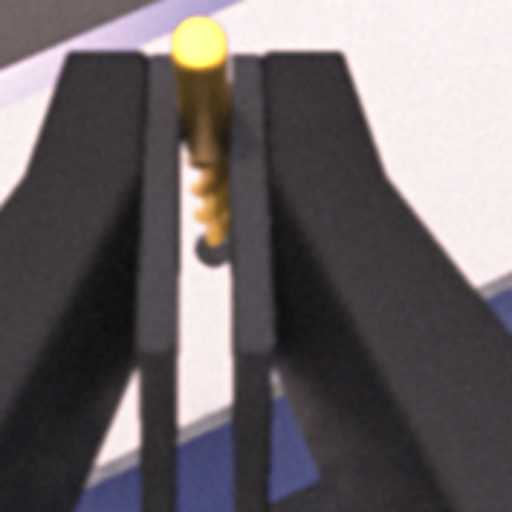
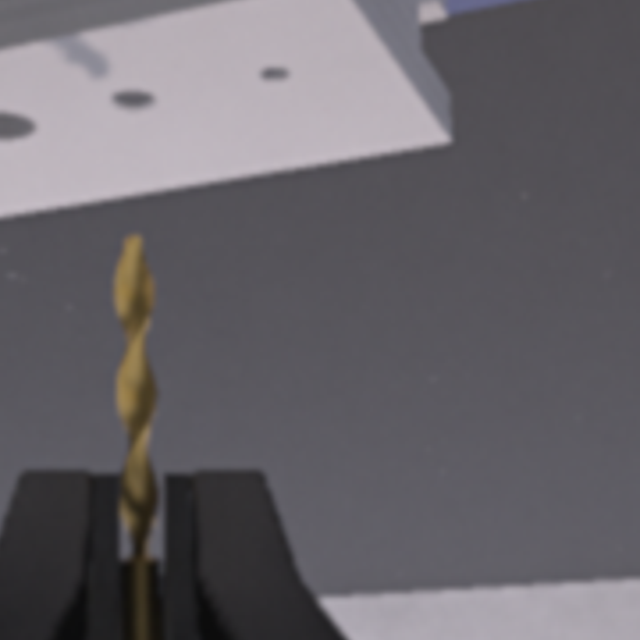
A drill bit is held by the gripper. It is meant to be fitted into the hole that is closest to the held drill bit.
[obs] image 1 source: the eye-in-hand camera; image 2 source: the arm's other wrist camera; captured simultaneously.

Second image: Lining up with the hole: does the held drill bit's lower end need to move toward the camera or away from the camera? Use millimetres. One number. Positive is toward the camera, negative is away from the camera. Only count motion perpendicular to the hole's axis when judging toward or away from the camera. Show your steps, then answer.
Leading end at [133, 241], hole at [132, 101]
Gap along the axis ≈ 14.3 mm
Pushed straight in, it lands at [133, 99]
Its miss has a component of 2.2 px toward the camera
Scale that way ≈ 4.28 px/mm
Offset = 2.2 / 4.28 = 0.5 mm
So: -0.5

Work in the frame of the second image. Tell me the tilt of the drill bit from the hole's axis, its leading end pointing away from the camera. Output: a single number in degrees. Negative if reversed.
-2
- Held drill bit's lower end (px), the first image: [213, 226]
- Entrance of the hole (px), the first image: [214, 248]
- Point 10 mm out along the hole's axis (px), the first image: [214, 229]
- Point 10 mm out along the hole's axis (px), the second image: [132, 199]
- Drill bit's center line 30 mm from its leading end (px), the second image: [140, 555]
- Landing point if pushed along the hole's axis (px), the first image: [213, 253]

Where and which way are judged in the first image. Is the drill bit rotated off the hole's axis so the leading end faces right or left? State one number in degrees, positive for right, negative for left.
1

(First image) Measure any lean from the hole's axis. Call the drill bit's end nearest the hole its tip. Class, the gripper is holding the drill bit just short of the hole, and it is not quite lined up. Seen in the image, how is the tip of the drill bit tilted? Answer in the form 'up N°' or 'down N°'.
down 2°

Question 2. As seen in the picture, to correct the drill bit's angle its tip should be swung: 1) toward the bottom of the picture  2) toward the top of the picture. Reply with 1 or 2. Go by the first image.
2
